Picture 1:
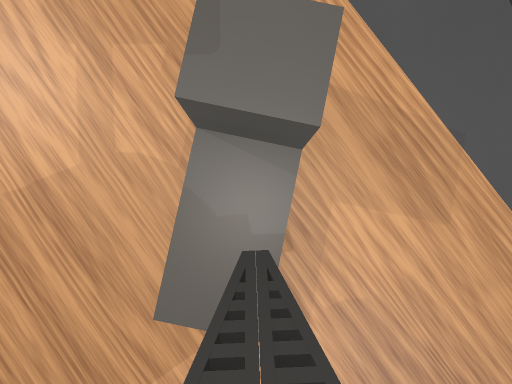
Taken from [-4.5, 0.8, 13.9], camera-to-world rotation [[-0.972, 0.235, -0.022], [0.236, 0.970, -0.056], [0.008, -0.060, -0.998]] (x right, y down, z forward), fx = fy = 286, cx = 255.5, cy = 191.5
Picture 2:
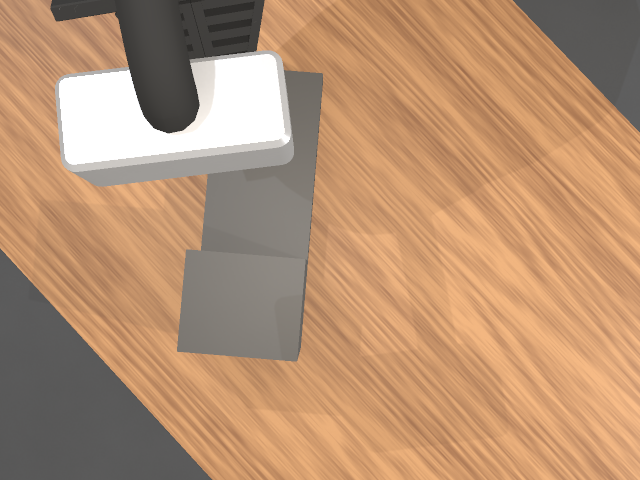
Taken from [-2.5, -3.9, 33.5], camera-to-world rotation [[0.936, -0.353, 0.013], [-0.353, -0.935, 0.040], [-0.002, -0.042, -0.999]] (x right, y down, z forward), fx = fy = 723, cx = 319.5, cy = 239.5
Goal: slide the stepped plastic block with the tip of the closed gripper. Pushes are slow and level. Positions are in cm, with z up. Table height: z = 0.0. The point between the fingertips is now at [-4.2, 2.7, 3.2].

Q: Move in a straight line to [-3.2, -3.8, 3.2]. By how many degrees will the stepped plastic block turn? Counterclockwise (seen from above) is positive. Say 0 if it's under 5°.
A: -8
